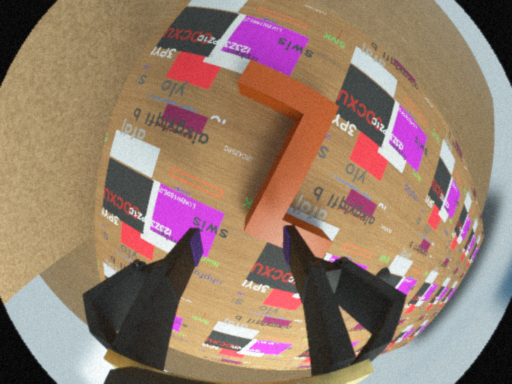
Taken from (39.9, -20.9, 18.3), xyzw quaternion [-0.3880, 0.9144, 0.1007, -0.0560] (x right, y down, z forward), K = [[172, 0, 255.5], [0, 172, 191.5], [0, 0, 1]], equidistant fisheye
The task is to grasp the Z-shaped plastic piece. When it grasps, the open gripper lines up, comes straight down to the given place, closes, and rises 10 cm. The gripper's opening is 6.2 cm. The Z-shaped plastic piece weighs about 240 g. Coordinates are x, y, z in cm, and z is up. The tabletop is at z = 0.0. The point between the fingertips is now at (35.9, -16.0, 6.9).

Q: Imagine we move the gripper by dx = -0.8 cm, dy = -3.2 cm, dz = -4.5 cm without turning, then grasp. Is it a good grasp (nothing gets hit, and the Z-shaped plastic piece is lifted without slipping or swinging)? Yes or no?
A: Yes

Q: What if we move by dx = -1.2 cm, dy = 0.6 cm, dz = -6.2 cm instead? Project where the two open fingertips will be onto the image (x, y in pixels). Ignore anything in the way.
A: (220, 223) and (275, 221)

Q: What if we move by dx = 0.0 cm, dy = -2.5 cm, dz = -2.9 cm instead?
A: (228, 207) and (298, 204)

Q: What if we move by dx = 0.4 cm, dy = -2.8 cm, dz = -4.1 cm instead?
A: (228, 198) and (294, 196)
